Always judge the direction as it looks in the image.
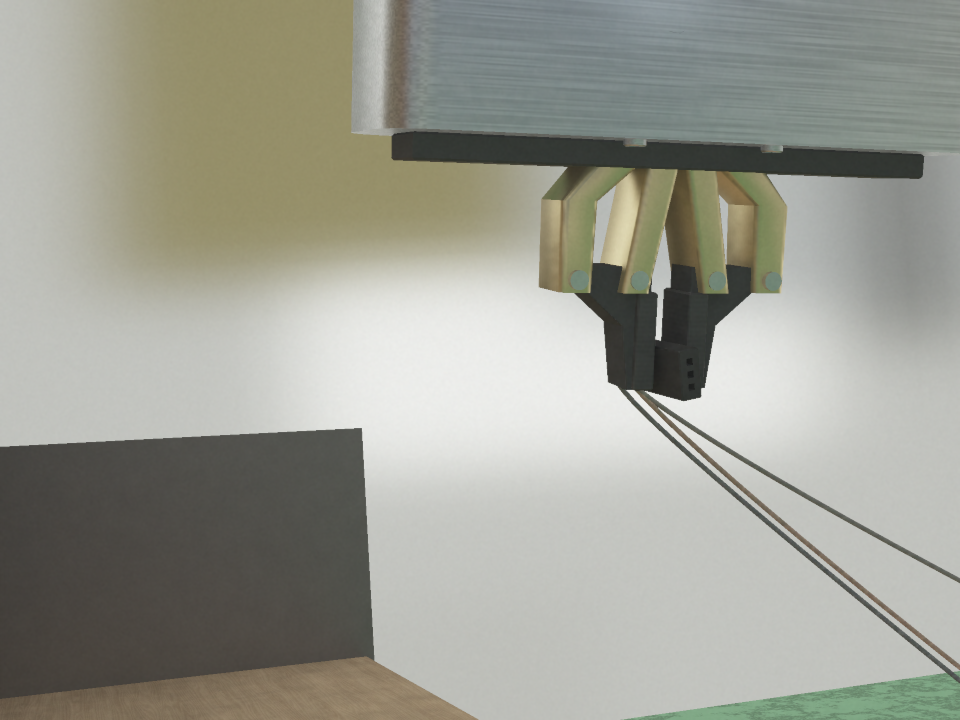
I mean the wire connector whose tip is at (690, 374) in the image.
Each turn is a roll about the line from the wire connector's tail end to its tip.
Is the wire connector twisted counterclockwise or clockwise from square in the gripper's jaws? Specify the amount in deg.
Counterclockwise, 8.3°
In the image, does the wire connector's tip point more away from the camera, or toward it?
Toward
